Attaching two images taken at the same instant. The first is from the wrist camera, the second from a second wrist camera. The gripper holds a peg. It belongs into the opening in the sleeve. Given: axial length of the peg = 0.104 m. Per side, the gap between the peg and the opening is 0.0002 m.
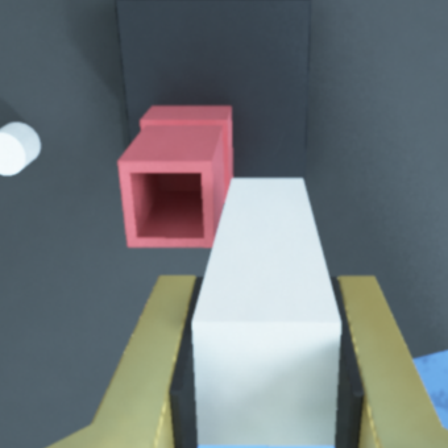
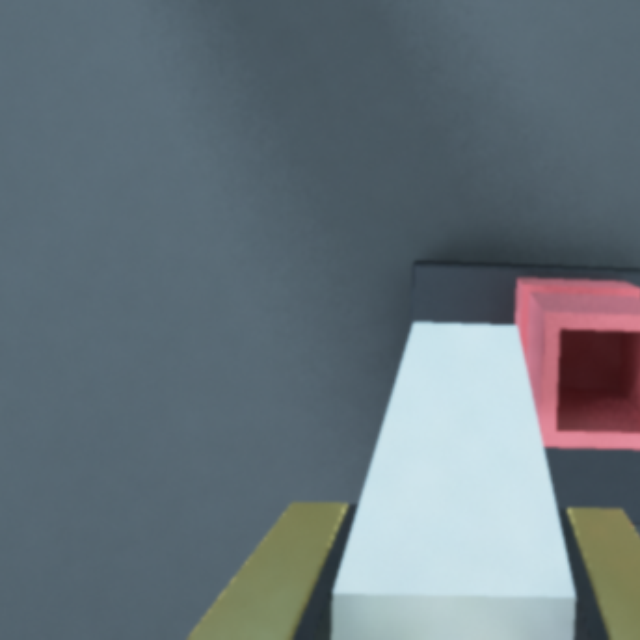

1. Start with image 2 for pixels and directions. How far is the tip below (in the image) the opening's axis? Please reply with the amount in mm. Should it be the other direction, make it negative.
-2.4
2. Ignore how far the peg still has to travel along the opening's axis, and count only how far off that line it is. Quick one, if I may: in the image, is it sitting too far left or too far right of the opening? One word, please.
left
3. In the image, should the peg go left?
No
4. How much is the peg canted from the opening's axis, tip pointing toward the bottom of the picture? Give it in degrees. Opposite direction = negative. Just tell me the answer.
-6.3
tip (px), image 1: (267, 213)
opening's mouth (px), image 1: (168, 206)
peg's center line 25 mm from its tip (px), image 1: (267, 236)
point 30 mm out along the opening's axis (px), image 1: (152, 244)
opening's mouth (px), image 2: (608, 381)
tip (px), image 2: (463, 374)
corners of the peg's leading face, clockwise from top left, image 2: (413, 322), (517, 325), (512, 426), (410, 423)
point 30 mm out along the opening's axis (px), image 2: (634, 413)
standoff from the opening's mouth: 3.2 mm
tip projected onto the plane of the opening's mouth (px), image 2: (463, 372)
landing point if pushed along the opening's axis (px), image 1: (267, 209)
